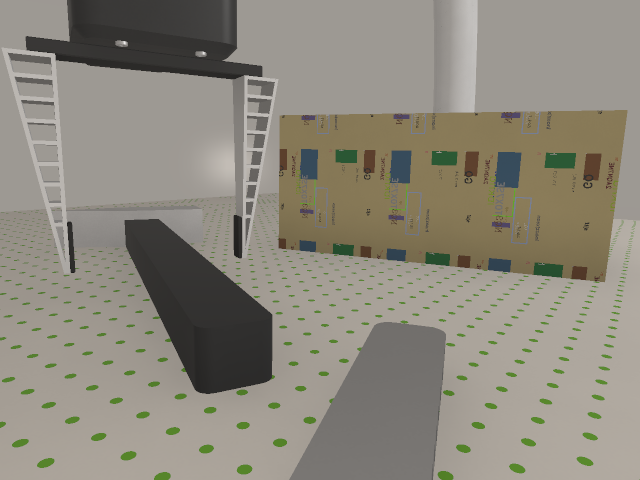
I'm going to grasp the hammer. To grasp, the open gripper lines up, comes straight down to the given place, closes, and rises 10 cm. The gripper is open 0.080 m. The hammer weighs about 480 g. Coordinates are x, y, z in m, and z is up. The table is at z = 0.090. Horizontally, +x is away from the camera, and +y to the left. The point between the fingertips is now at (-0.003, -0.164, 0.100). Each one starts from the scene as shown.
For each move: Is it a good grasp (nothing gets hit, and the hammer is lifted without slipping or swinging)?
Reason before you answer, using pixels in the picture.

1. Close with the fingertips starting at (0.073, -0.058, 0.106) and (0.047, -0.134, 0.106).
Open fingertips: (41, 226) and (139, 235)
Their height above the table: 0.016 m
Way in: a finger hits the hammer at (137, 231).
Answer: No

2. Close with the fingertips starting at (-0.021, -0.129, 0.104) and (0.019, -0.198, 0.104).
Open fingertips: (75, 263) and (234, 250)
Their height above the table: 0.014 m
Way in: clear.
The fingers overlap it by 0.006 m from their tips.
Width at the pads: 0.022 m
Once gripped, the pads press on it head-on.
Weight: about 480 g
Center of mass: (147, 229), 0.104 m horizontally from the middle of where it's gripped
That's more twist than the pads can resist.
Answer: No

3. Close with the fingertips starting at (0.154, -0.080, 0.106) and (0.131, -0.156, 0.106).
Open fingertips: (123, 213) and (207, 219)
Their height above the table: 0.016 m
Way in: clear.
The fingers overlap it by 0.010 m from their tips.
They meet a corner or a slope.
That's too steep for friction to hold.
Answer: No

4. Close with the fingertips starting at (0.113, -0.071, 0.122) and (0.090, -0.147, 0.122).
Open fingertips: (88, 198) and (180, 203)
Their height above the table: 0.032 m
Way in: clear.
Between the pads: nothing. They close 0.006 m short of it.
Answer: No

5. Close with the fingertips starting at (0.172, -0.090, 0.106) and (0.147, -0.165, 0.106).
Open fingertips: (143, 211) and (223, 217)
Their height above the table: 0.016 m
Way in: clear.
Between the pads: nothing. They close 0.009 m to the side of it.
Answer: No
